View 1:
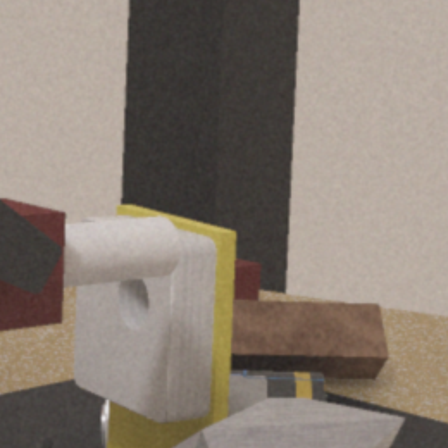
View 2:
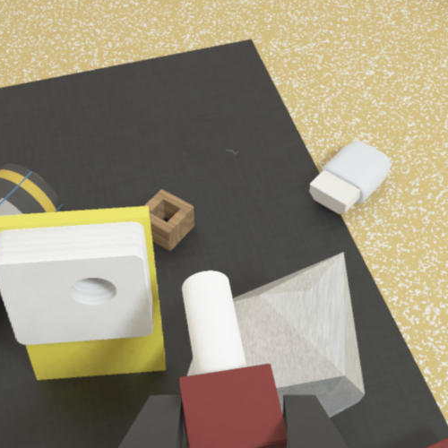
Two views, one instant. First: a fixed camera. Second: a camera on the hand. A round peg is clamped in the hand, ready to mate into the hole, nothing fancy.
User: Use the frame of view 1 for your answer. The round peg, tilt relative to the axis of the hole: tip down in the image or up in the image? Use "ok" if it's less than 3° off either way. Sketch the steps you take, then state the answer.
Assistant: Tip at (161, 246)
20 mm back along its center line: (83, 254)
If it were straight, that would be at (79, 252)
The difference has a component of 2.3 px down in the image
At about 4.94 px/mm, that's 2.3 / 4.94 = 0.5 mm
Its tail end leans asin(0.5 / 20) = 1° that way, so its tip points up in the image
Answer: ok
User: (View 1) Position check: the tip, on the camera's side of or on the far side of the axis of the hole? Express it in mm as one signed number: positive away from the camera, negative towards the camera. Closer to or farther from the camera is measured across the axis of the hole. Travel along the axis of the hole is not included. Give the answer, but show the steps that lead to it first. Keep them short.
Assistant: View 1: tip at (161, 246), hole at (133, 300)
View 2: tip at (205, 285), hole at (93, 291)
Let g be the gap along the axis, d the offset away from view 1's camera, and s the offset downward in view 1
s ≈ -11.4 mm
In view 1 it looks -6.9 mm out along the axis: 0.85 g + 0.53 d + 0.01 s = -6.9
In view 2 it looks 29.6 mm across the axis (right is positive): -0.94 d + 0.34 s = 29.6
Solving: g = 14.2 mm, d = -35.6 mm
Answer: -35.6
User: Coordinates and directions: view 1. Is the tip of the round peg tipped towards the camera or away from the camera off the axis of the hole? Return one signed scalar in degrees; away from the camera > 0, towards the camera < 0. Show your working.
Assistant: If it were straight, the round peg would be seen about 57° from end-on
It's seen about 52° from end-on
Its tail end leans 57 - 52 = 5° towards the camera, so its tip points away from the camera
Answer: 5
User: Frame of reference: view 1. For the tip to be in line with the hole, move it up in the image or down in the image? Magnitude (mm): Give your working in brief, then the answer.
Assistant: Tip at (161, 246), hole at (133, 300)
Gap along the axis ≈ 14.1 mm
Pushed straight in, it lands at (216, 242)
Its miss has a component of 50.8 px up in the image
Scale that way ≈ 4.47 px/mm
Offset = 50.8 / 4.47 = 11.4 mm
Answer: Down, 11.4 mm
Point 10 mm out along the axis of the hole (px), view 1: (96, 303)
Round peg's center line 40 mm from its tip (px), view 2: (230, 422)
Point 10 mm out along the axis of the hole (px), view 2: (92, 320)
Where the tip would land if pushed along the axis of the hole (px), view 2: (202, 244)
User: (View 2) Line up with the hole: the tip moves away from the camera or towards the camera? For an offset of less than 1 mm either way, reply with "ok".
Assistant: Away
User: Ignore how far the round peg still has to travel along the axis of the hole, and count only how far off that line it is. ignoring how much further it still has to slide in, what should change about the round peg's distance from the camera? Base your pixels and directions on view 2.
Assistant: make it farther
